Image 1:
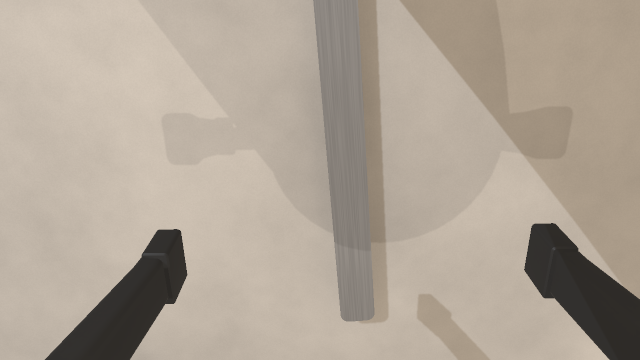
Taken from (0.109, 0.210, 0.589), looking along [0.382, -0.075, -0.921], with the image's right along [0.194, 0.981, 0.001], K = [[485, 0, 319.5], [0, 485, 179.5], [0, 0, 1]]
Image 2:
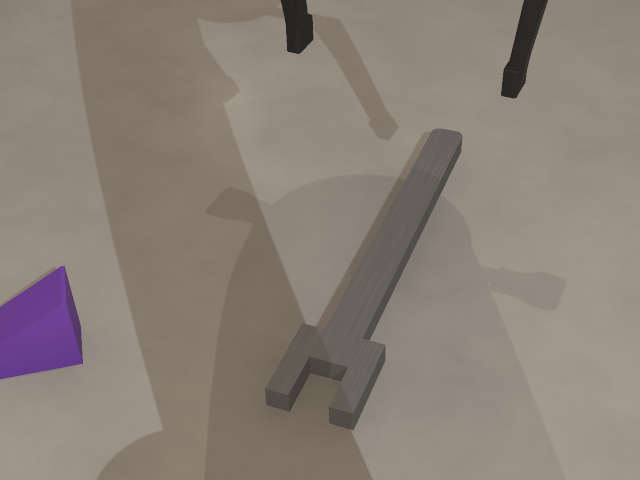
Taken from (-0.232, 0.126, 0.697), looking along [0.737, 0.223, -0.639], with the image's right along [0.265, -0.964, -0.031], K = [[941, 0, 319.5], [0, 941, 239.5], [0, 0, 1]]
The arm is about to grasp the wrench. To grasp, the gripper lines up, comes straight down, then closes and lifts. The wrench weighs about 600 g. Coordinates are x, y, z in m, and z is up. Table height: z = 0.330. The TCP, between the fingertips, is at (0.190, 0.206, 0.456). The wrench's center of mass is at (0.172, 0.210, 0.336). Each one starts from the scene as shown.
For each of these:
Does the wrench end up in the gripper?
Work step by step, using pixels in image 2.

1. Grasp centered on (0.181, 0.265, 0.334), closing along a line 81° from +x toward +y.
Open fingertips: (218, 221) and (382, 265)
Their height above the table: 0.004 m
Way in: a finger hits the wrench at (399, 250).
Answer: No

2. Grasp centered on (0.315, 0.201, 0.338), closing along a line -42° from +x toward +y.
Open fingertips: (376, 156) and (502, 106)
Their height above the table: 0.008 m
Way in: clear.
The fingers overlap it by 0.004 m from their tips.
They only catch its edge, so the first finger pushes it aside.
Answer: No

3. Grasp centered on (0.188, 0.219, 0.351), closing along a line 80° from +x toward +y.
Open fingertips: (291, 202) and (463, 249)
Their height above the table: 0.021 m
Way in: clear.
Between the pads: nothing. They close 0.008 m short of it.
Answer: No

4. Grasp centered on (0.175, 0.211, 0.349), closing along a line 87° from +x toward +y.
Open fingertips: (294, 226) and (478, 260)
Their height above the table: 0.019 m
Way in: clear.
Between the pads: nothing. They close 0.007 m short of it.
Answer: No

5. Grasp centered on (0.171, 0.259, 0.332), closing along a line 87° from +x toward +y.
Open fingertips: (218, 240) and (391, 274)
Their height above the table: 0.002 m
Way in: a finger hits the wrench at (404, 253).
Answer: No
